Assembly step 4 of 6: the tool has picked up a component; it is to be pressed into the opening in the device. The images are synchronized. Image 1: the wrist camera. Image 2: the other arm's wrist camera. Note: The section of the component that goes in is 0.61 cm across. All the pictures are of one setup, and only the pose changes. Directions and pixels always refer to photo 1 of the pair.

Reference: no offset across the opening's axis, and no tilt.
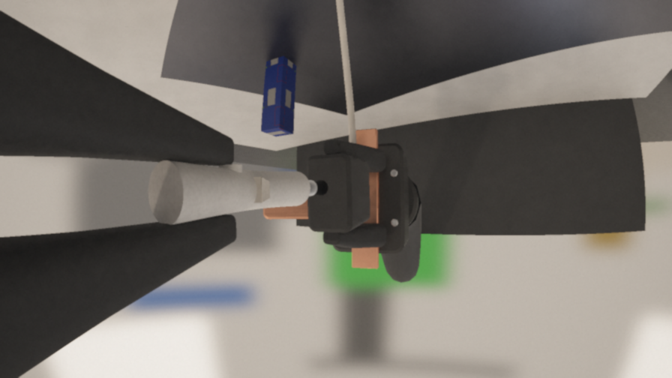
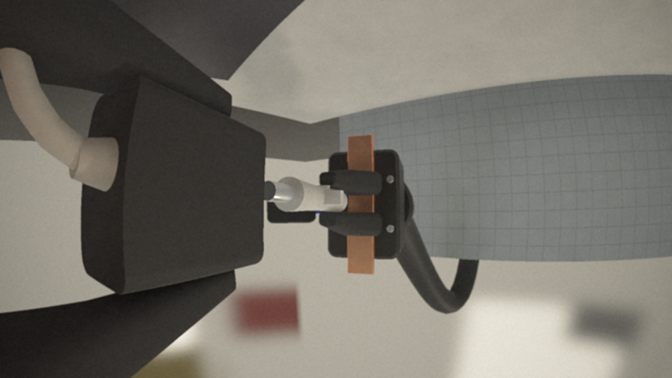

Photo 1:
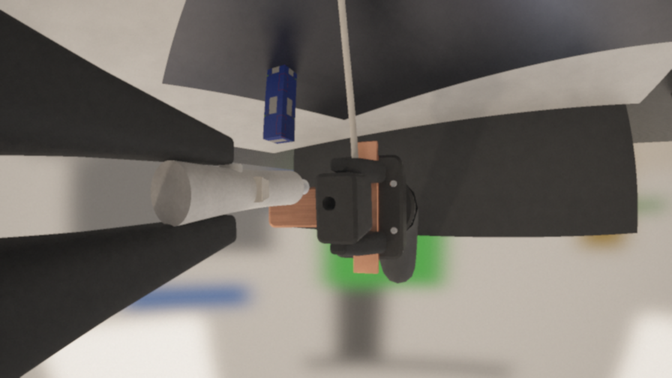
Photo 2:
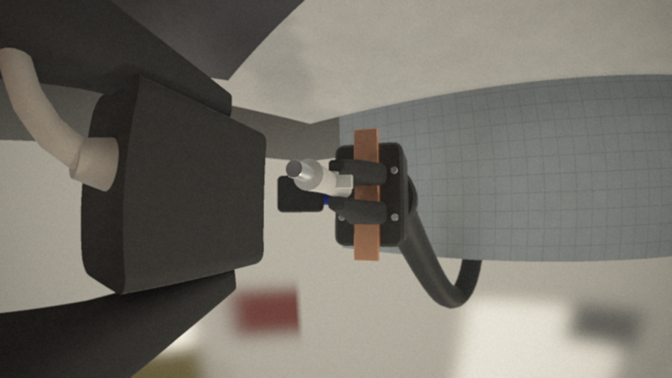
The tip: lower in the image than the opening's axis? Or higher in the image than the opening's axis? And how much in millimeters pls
Higher, 8.2 mm

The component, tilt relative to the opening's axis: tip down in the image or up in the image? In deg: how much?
Up, 1 deg

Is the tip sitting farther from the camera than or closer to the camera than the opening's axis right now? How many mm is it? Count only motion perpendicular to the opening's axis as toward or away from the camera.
Farther, 2.7 mm

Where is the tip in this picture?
(302, 186)

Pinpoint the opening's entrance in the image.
(328, 203)

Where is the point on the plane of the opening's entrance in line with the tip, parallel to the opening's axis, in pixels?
(321, 186)

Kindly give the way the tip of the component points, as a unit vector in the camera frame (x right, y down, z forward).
[0.26, -0.02, 0.97]

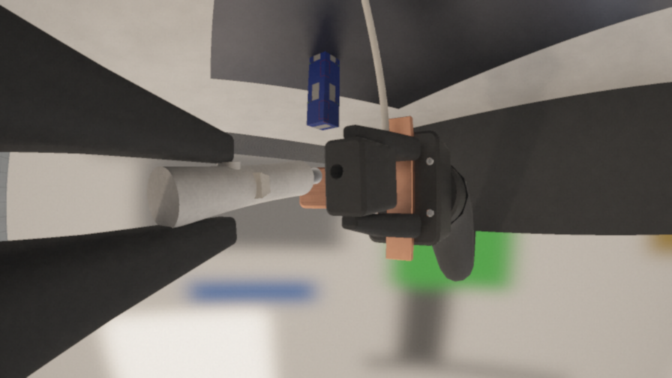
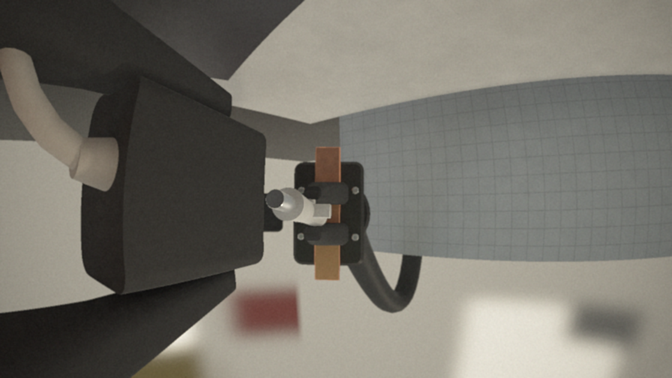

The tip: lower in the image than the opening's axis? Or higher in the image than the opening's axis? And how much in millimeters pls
Lower, 2.1 mm

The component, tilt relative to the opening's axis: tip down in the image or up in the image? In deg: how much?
Up, 4 deg

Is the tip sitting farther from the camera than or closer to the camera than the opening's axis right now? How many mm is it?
Farther, 0.2 mm

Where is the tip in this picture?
(315, 175)

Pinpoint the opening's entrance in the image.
(336, 171)

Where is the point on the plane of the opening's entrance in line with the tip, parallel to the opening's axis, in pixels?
(335, 176)

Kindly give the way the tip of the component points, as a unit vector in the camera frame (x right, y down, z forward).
[0.37, -0.10, 0.92]
